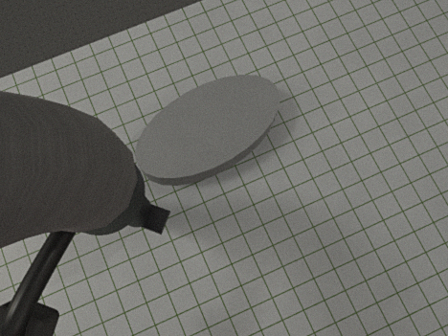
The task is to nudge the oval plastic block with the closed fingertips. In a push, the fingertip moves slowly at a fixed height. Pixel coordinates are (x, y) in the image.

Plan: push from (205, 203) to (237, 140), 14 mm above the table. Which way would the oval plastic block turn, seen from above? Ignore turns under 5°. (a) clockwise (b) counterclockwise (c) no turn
b
